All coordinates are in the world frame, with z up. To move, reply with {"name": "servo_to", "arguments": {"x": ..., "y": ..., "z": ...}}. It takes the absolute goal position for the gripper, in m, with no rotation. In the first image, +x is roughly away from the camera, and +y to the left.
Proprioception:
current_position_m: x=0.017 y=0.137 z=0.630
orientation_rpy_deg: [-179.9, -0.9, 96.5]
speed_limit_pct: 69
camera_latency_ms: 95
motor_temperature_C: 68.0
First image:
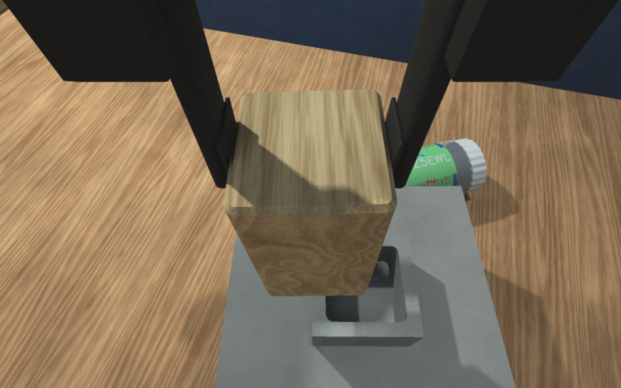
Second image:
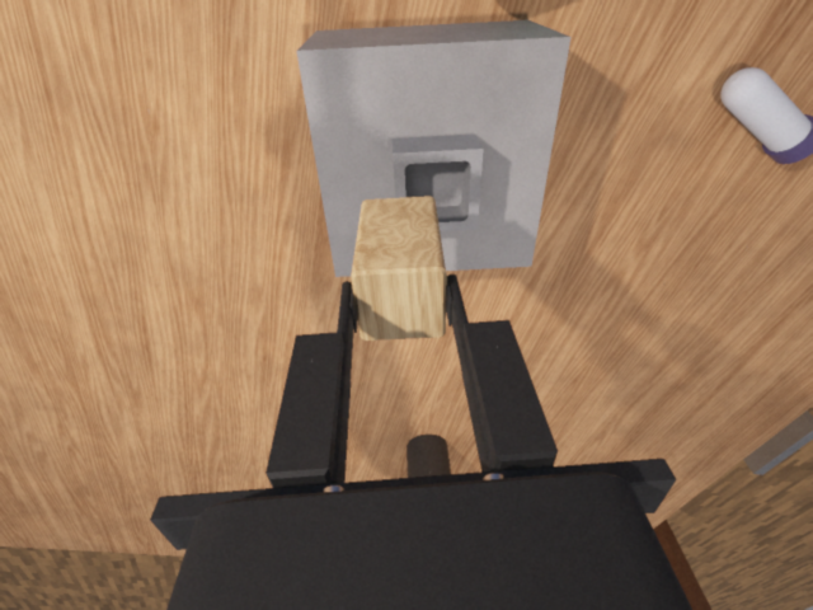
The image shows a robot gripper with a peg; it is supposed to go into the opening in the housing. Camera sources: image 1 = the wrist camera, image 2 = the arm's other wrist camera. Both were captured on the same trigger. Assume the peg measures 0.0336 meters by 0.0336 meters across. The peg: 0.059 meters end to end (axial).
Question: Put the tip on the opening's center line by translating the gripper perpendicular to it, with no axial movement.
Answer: {"name": "servo_to", "arguments": {"x": 0.019, "y": 0.116, "z": 0.630}}

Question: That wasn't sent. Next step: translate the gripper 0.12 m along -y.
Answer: {"name": "servo_to", "arguments": {"x": 0.017, "y": 0.017, "z": 0.630}}
